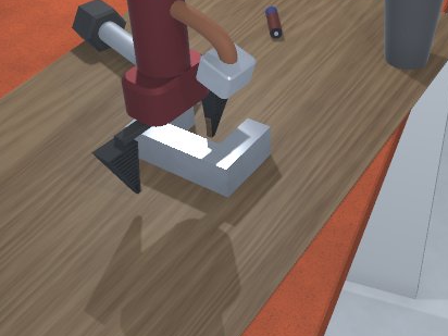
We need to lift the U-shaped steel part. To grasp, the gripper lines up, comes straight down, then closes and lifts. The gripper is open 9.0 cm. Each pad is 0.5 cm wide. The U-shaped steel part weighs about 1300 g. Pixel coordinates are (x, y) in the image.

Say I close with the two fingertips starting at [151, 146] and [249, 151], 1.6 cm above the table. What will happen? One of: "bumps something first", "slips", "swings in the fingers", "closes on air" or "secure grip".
bumps something first
